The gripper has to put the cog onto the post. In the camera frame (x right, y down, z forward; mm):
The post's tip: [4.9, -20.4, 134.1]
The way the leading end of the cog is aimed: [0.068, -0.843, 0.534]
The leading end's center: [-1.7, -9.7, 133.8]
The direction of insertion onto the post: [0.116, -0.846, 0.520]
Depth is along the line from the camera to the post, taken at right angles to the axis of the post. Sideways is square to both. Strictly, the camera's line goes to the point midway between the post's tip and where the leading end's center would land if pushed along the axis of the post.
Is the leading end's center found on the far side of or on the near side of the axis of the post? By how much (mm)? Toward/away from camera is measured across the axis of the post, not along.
5.8 mm to the far side
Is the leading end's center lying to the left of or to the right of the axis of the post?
left
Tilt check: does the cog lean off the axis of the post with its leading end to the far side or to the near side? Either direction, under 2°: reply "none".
none
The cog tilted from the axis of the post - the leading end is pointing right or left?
left
